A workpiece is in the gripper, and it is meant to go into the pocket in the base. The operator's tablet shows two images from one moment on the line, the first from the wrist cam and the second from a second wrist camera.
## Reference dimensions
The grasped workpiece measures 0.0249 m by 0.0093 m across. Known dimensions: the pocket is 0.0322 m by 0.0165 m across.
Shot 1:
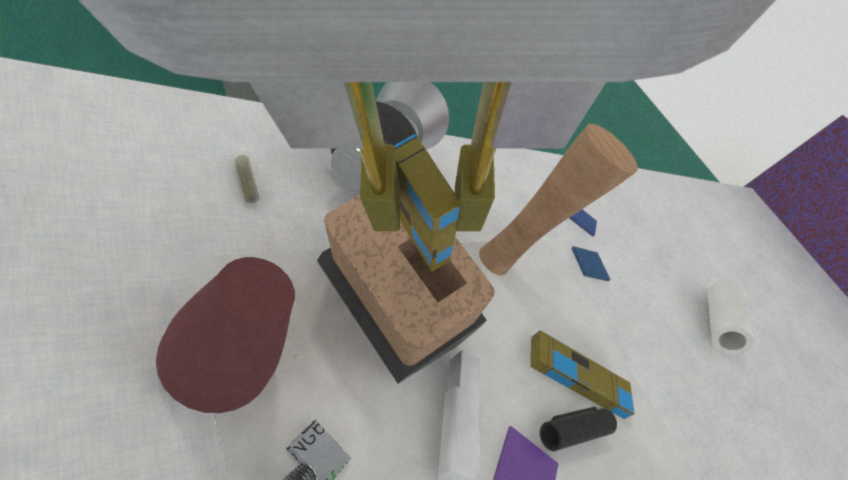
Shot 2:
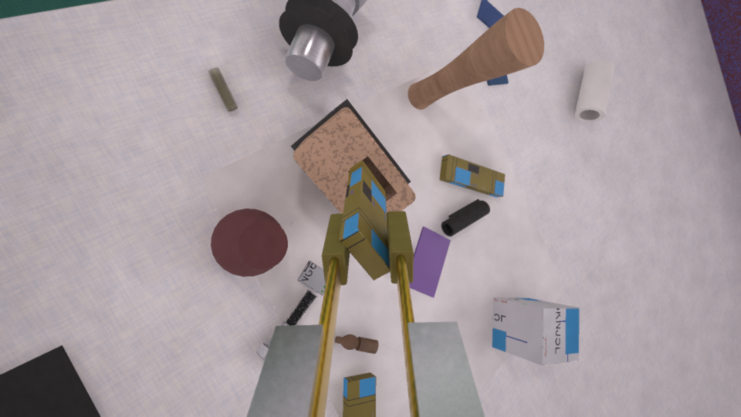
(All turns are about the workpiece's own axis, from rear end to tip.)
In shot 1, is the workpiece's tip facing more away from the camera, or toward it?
Away
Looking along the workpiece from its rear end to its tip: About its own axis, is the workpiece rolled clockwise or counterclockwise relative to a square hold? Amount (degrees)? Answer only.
Counterclockwise, 32°
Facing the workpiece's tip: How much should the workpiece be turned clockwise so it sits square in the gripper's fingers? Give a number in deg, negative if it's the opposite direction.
-32
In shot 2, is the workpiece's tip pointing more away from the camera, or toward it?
Away
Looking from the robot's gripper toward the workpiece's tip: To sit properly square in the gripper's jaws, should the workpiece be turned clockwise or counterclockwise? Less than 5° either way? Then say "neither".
Clockwise
